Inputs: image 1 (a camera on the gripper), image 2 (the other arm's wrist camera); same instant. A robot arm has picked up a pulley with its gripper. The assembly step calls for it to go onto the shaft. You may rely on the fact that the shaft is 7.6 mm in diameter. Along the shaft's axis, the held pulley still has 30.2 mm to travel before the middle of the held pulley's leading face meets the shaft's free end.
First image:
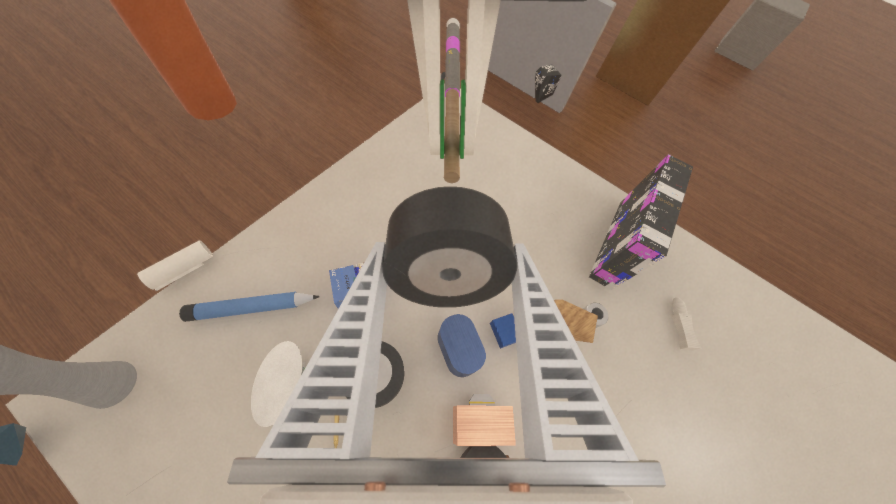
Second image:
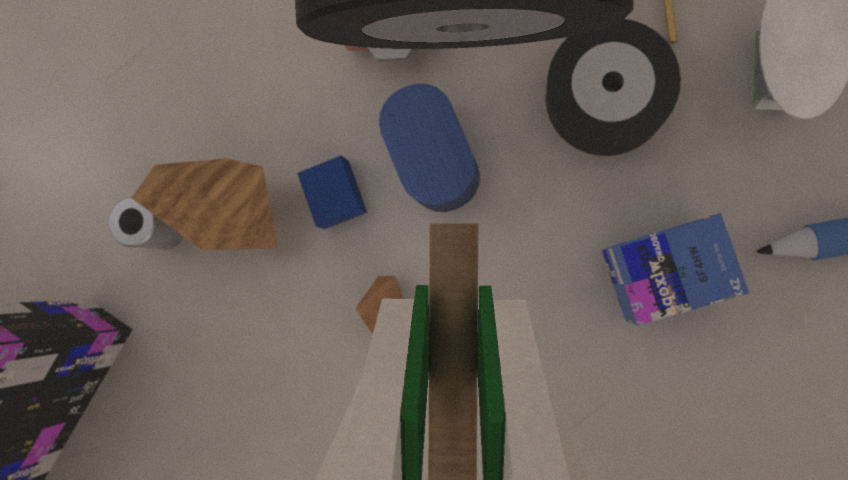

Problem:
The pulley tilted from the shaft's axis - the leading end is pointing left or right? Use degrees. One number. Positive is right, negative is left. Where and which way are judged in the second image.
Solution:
2

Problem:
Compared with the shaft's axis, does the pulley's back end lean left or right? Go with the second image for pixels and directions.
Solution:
Left

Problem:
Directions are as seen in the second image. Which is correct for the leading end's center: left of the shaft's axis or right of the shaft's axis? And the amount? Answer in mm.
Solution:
1.1 mm right

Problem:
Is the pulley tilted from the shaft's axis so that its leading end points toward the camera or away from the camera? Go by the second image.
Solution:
Away
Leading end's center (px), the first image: (448, 231)
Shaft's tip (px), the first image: (451, 177)
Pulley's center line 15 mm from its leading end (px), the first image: (449, 260)
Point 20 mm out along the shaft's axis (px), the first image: (451, 211)
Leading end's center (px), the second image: (462, 28)
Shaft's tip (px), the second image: (454, 223)
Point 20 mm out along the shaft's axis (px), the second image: (454, 93)
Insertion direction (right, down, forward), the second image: [-0.01, 1.00, 0.02]
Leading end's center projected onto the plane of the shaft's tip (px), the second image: (461, 223)
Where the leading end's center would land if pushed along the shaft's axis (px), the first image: (449, 178)

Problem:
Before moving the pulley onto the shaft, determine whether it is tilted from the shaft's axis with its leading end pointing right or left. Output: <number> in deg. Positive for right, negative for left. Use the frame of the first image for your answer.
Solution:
-2

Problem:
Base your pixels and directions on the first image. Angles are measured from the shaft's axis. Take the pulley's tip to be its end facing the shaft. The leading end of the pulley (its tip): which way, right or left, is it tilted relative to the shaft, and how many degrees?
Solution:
Left, 2°
